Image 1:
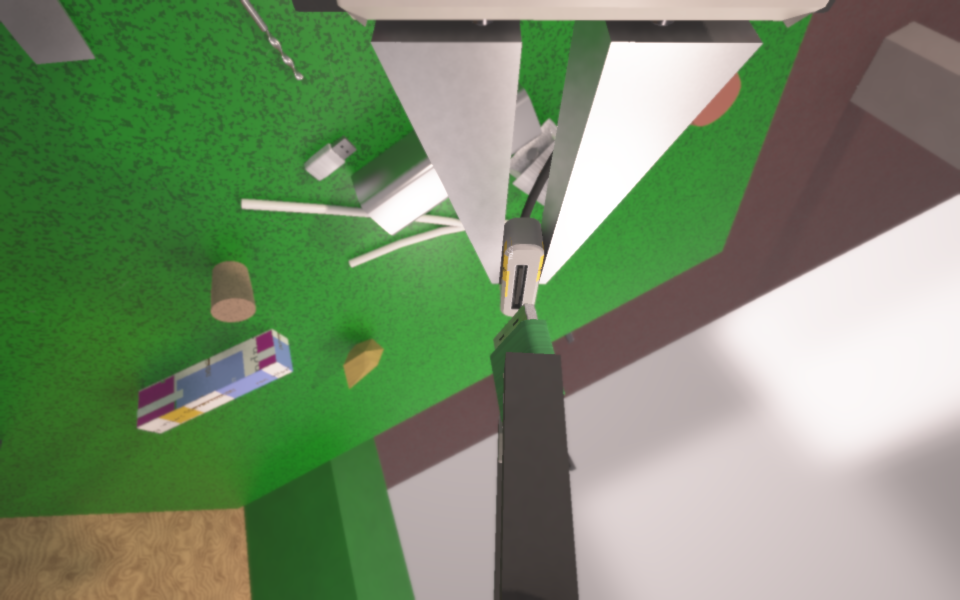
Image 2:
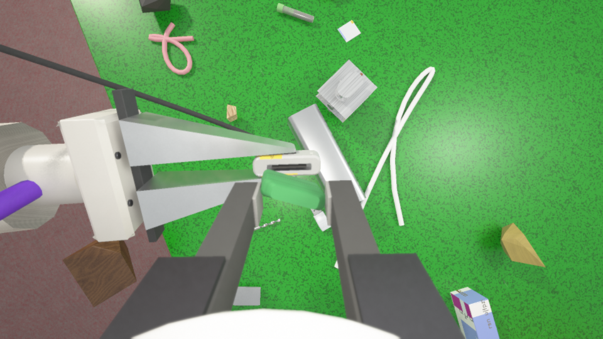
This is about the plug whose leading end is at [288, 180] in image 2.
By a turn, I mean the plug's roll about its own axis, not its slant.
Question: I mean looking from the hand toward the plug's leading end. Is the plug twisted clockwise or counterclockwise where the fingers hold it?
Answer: clockwise
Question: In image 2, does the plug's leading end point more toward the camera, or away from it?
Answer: away
